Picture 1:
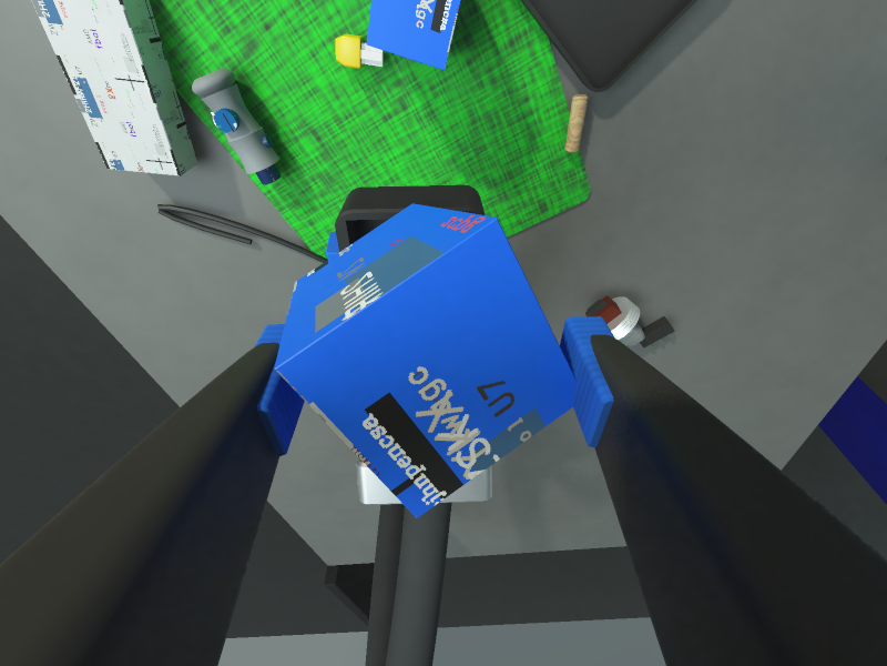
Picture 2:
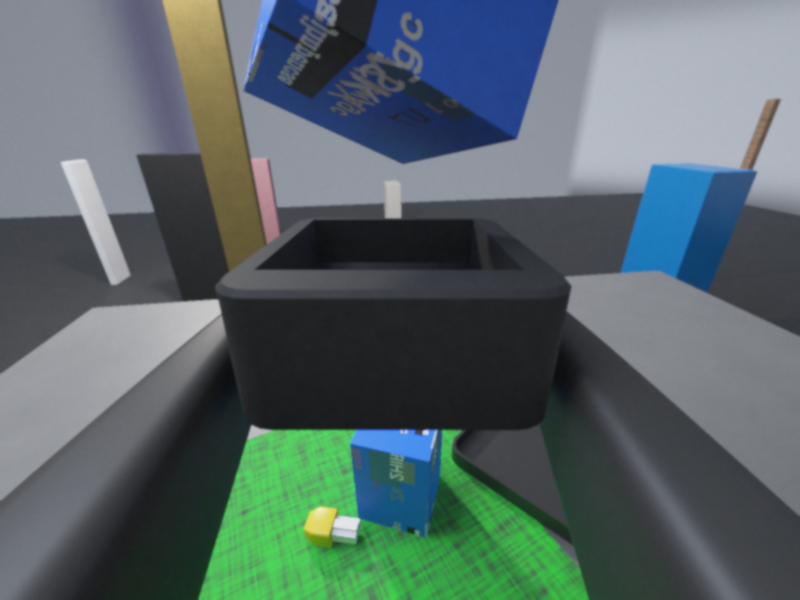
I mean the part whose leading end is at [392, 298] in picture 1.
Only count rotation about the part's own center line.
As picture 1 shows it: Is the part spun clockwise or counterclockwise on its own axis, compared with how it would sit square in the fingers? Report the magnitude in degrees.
30 deg counterclockwise
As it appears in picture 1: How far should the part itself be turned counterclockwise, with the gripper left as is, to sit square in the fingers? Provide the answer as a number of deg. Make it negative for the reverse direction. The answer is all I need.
-30
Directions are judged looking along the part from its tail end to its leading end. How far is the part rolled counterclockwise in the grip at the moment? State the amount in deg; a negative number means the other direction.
30
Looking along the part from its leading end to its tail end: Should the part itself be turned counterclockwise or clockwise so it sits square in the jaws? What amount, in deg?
30 deg counterclockwise
